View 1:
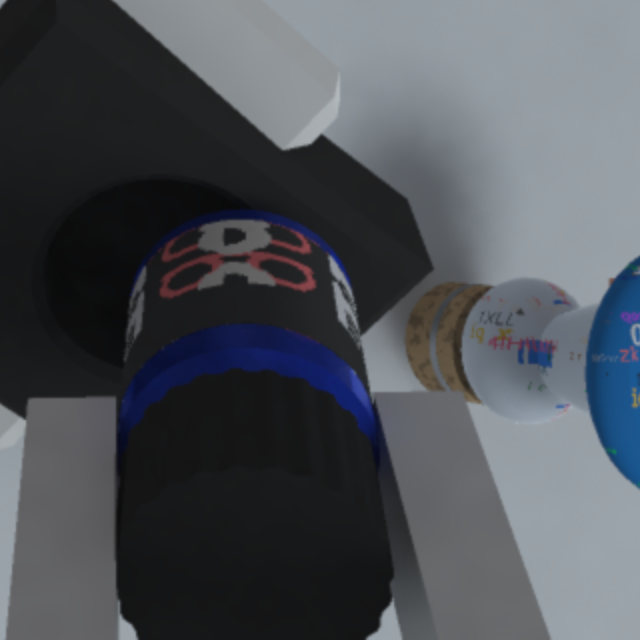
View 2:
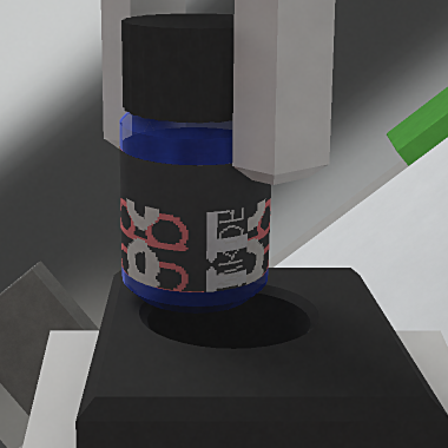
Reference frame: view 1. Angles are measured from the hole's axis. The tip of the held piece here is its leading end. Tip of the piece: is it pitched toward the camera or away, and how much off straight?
Away, 3°
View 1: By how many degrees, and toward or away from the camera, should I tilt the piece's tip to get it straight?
3 degrees, toward the camera.
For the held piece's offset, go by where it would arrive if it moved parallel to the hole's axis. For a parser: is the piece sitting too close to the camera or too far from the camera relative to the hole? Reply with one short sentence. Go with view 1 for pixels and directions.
It is too far from the camera.
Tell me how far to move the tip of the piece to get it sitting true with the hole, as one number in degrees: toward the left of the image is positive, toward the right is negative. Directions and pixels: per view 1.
3°
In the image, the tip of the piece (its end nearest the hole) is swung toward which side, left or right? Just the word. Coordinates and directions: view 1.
right
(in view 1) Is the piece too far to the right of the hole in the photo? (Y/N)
Y
